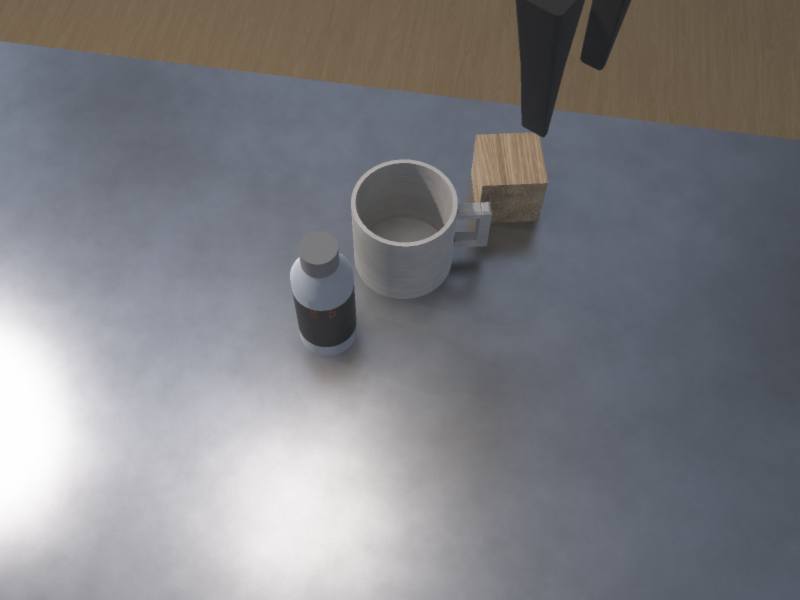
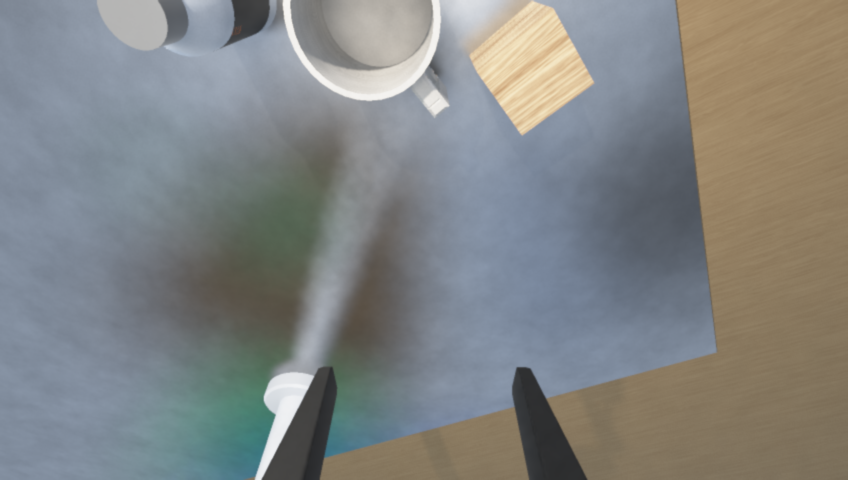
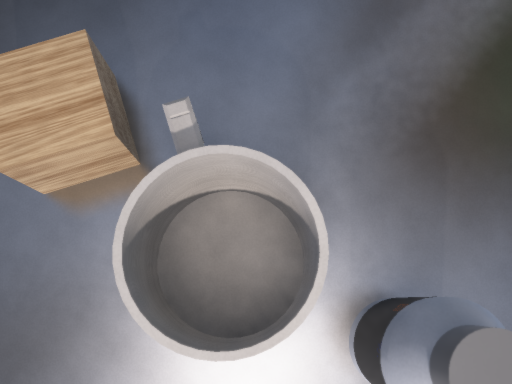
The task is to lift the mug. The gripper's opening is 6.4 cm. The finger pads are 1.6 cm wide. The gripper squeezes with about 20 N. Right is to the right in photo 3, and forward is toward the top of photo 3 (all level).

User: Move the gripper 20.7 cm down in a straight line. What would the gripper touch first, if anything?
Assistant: Nothing
